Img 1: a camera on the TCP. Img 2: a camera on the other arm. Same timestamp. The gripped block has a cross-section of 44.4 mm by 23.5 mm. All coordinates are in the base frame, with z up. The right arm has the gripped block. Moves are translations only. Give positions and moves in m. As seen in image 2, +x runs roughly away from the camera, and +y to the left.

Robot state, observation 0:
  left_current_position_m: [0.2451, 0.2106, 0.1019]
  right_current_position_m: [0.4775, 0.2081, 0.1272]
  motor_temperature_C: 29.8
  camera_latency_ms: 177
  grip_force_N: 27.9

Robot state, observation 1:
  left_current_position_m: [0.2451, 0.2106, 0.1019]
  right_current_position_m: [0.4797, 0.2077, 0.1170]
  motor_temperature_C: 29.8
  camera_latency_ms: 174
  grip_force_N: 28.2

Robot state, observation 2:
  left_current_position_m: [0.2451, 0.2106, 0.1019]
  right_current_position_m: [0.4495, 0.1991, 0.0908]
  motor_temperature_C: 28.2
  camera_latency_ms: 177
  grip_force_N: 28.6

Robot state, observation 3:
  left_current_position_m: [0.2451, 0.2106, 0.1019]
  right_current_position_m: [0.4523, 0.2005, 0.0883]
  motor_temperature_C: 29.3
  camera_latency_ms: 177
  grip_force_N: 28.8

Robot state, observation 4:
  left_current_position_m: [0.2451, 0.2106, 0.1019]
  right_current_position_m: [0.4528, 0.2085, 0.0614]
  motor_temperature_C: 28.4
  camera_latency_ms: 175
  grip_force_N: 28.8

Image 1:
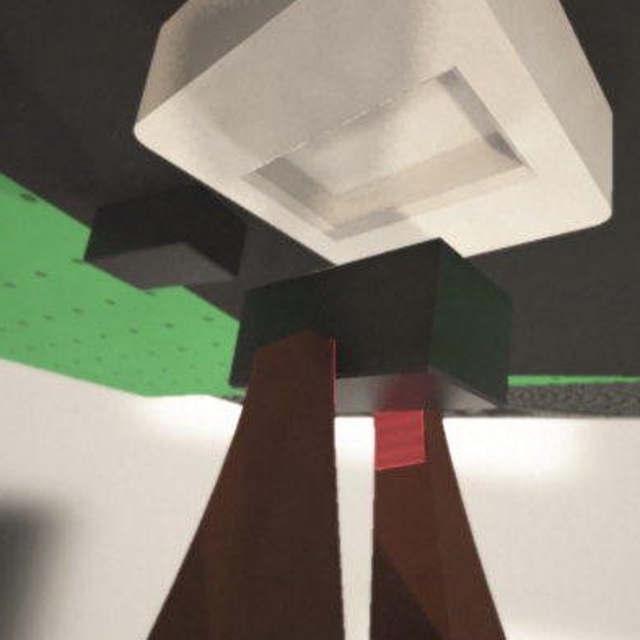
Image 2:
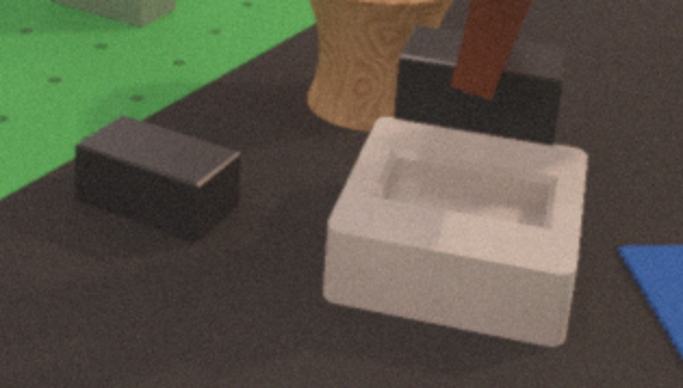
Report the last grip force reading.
28.8 N
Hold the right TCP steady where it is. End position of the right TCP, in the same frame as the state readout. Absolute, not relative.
[0.4528, 0.2085, 0.0614]
